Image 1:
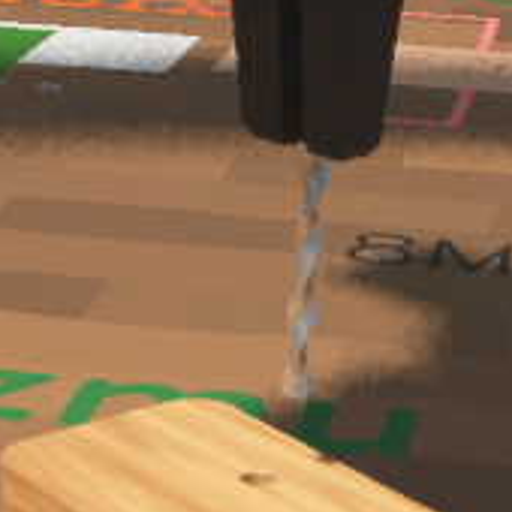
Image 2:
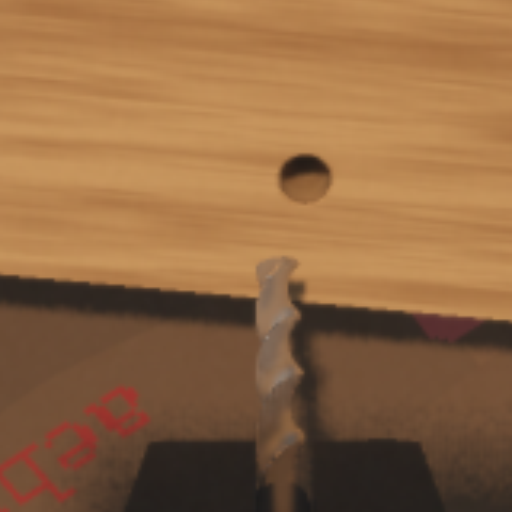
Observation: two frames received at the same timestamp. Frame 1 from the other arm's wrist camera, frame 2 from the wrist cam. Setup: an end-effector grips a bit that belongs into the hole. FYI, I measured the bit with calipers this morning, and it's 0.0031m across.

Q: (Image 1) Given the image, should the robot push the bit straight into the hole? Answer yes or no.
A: No. Swing the bit's tail end 3° to the left and 4° toward the viewer, pivoting on its leading end. Move the bit 3.5 mm to the left and 0.6 mm toward the viewer. Then guide it straight in.

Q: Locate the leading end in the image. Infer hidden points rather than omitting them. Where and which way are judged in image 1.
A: (294, 395)

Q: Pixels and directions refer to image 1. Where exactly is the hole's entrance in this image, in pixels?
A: (259, 477)

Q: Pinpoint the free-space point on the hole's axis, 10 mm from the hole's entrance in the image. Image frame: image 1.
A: (262, 392)

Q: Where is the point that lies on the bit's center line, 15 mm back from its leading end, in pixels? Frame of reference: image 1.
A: (305, 262)

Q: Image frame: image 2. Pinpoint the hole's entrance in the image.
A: (305, 180)

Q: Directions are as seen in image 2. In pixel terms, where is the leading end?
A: (277, 265)

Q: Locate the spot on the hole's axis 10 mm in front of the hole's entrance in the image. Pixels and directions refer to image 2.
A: (306, 230)

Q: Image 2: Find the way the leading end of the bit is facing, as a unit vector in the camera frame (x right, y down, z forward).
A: [-0.01, -0.45, 0.89]

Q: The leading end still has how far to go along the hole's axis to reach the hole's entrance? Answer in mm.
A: 9.5 mm

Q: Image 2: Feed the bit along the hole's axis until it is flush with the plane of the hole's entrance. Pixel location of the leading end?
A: (277, 217)

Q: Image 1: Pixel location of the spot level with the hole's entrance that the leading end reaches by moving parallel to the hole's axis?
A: (291, 476)
